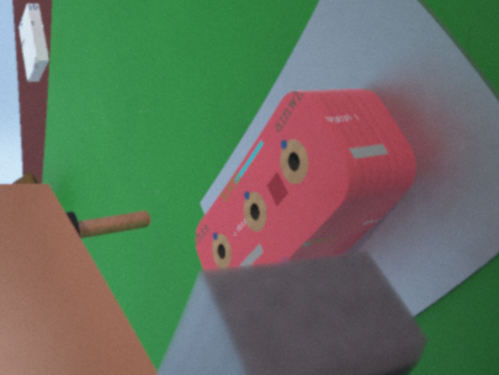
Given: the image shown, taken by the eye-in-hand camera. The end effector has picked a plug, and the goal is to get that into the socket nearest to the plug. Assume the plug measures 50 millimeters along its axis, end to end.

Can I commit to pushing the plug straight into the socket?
Not yet. Tilt the plug's rear end 3° up in the image and 3° towards the camera, pivoting on its tip. Move the plug 0.21 cm down in the image and 0.28 cm towards the camera. Then guide it straight in.
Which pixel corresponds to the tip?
(147, 218)
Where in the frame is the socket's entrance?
(254, 211)
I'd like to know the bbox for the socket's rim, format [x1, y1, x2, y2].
[249, 203, 259, 220]
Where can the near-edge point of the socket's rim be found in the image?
(259, 211)
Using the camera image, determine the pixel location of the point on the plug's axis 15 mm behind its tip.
(87, 228)
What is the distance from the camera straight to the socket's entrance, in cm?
14.1 cm
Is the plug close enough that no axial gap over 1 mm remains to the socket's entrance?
no
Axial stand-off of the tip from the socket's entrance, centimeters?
2.89 cm
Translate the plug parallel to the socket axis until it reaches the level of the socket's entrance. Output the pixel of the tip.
(247, 204)
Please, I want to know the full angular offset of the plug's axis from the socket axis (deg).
4°
